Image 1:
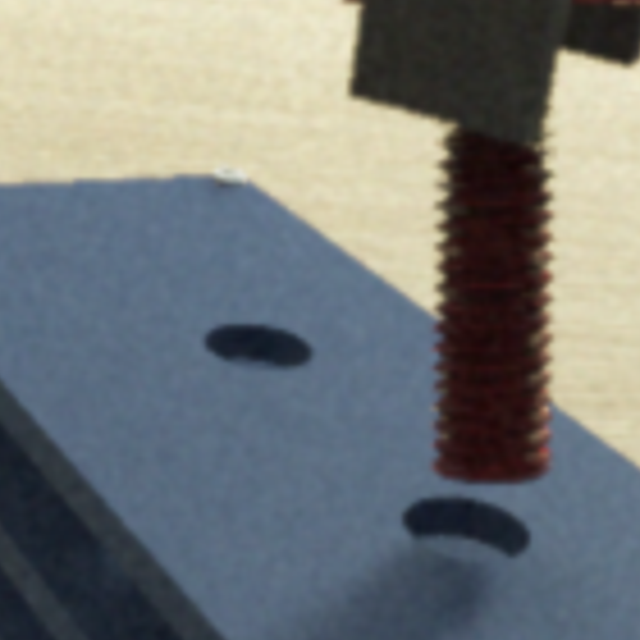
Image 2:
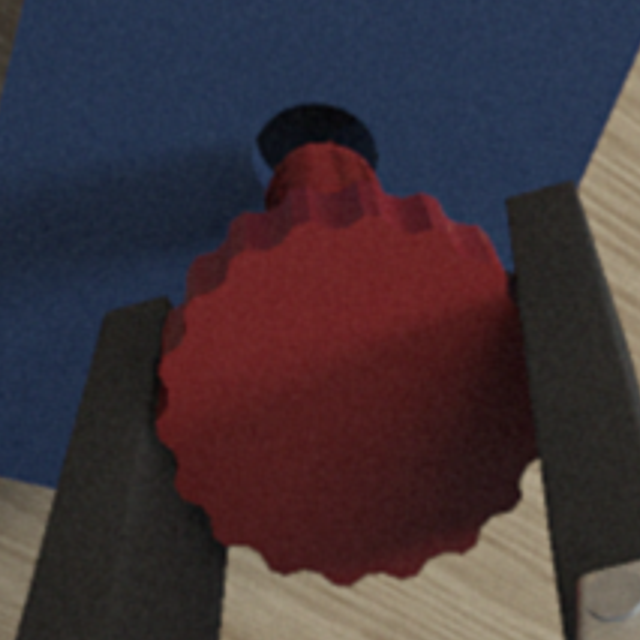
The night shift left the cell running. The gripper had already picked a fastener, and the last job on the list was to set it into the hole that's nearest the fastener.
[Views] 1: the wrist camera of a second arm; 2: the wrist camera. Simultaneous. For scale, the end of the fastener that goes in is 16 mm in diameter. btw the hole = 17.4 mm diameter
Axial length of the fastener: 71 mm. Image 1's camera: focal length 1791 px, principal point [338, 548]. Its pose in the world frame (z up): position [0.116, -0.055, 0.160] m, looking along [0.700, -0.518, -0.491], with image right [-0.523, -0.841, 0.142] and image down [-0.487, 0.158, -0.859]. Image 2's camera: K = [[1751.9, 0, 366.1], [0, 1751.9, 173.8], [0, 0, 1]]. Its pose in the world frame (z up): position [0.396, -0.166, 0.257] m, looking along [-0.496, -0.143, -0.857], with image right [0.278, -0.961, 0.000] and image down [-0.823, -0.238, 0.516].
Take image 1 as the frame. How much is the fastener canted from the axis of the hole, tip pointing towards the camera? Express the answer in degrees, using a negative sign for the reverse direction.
12

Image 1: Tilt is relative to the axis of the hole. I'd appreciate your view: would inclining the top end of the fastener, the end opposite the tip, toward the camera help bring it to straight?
Yes

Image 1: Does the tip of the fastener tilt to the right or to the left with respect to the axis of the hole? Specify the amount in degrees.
11° right
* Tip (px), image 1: [491, 471]
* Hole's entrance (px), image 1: [466, 527]
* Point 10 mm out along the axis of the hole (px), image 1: [480, 461]
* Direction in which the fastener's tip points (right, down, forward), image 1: [0.01, 0.96, 0.28]
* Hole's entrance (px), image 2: [315, 157]
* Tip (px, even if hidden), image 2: [323, 198]
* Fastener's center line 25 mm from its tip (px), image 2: [332, 257]
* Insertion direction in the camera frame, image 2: [0.00, -0.52, 0.86]
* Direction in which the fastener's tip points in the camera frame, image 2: [-0.07, -0.27, 0.96]
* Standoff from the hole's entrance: 9 mm
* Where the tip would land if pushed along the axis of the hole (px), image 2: [324, 165]
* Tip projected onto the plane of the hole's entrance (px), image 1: [479, 529]
